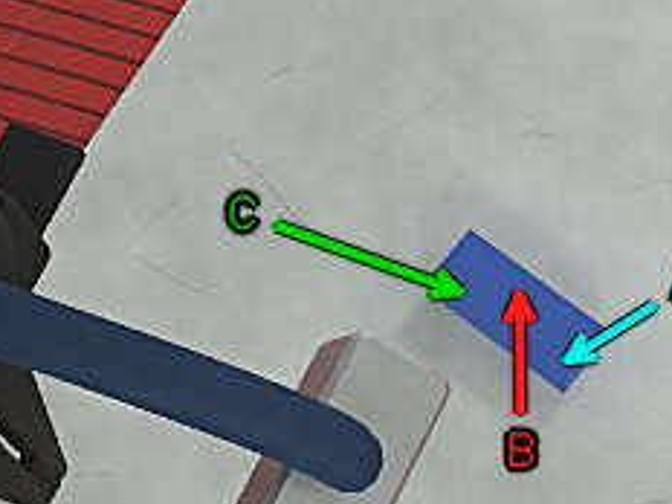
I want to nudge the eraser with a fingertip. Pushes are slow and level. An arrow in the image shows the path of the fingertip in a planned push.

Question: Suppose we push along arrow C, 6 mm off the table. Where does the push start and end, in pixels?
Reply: From [278, 226] to [458, 291]

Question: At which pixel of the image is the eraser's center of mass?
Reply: [516, 310]

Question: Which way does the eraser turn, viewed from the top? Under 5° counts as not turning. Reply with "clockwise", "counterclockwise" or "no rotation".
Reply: no rotation
